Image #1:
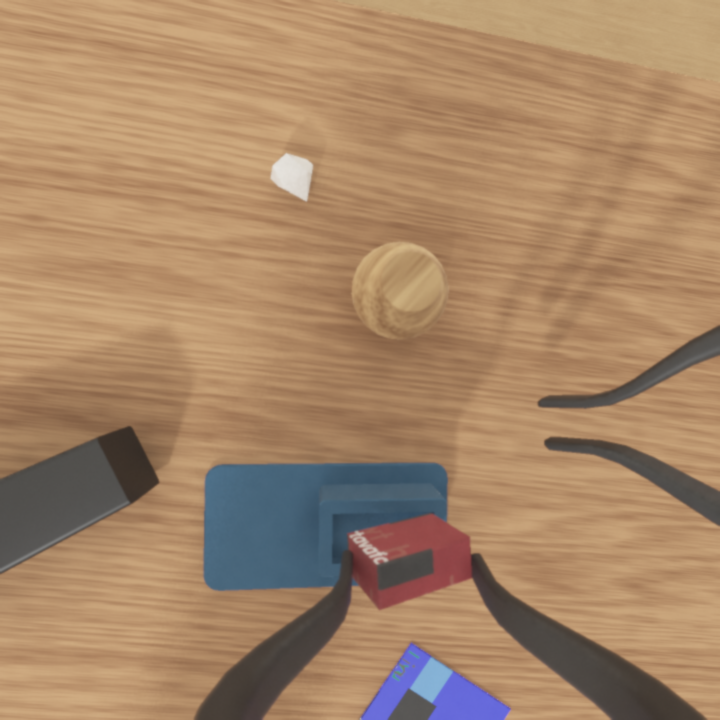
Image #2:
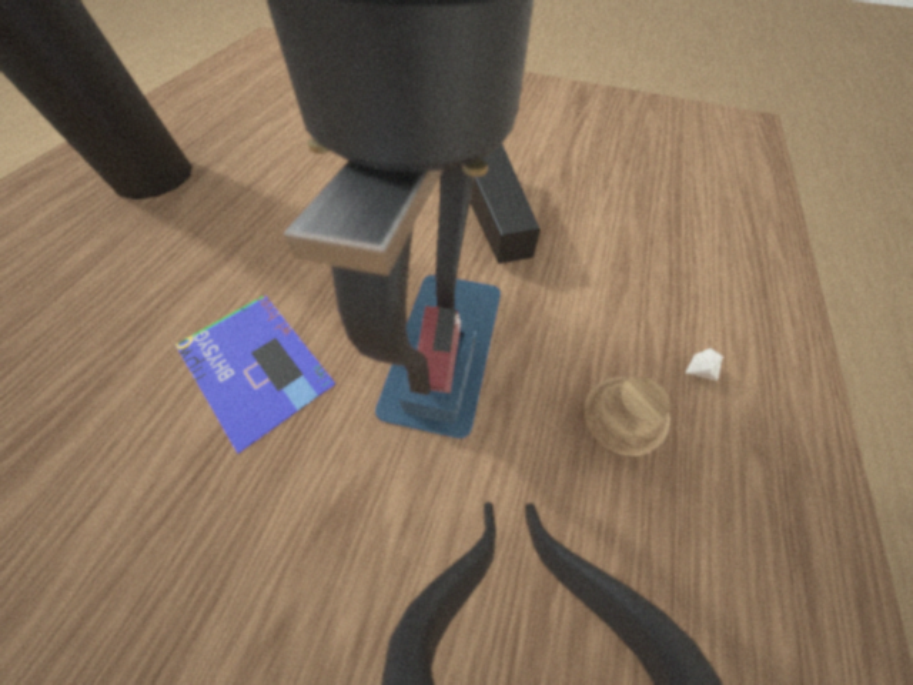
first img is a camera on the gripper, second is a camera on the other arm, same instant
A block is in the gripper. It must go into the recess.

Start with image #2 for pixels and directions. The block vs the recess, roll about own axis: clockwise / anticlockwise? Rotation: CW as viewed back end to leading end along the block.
anticlockwise

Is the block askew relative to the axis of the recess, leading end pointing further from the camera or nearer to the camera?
further

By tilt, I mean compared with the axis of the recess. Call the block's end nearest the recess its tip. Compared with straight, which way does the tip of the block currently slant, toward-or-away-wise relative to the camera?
Away from the camera

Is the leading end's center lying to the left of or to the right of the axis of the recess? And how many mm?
2 mm right

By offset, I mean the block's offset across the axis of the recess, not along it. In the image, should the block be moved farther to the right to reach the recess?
No

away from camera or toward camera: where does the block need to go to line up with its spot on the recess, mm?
away from camera, 2 mm

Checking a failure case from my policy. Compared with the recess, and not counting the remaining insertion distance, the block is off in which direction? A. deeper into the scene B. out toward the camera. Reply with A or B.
B

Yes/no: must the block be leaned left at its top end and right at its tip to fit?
no

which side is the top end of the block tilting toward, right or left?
left

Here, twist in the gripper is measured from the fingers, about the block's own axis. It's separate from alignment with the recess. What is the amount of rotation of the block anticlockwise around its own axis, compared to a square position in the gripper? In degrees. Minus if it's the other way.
4
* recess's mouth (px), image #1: (383, 537)
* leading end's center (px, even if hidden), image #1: (390, 540)
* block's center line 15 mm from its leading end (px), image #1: (412, 559)
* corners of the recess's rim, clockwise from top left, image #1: (332, 513), (434, 511), (433, 560), (331, 563)
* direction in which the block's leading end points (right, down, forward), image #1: [-0.41, 0.00, 0.91]
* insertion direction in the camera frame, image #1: [-0.09, 0.00, 1.00]
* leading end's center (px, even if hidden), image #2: (441, 356)
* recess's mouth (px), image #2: (438, 360)
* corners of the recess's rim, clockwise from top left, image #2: (431, 325), (465, 332), (447, 399), (409, 391)
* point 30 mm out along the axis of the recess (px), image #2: (435, 328)
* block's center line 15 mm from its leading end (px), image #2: (437, 350)
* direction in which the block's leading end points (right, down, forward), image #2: [0.05, 0.22, 0.97]
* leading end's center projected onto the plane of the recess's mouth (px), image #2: (442, 363)
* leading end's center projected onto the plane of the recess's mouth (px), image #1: (387, 532)

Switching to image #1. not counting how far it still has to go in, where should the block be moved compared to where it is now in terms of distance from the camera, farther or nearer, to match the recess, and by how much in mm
farther, 1 mm

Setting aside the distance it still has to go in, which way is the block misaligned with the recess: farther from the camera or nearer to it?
Nearer

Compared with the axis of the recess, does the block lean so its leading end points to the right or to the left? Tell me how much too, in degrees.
18 degrees left

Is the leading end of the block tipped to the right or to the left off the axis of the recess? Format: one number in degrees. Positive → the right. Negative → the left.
-18
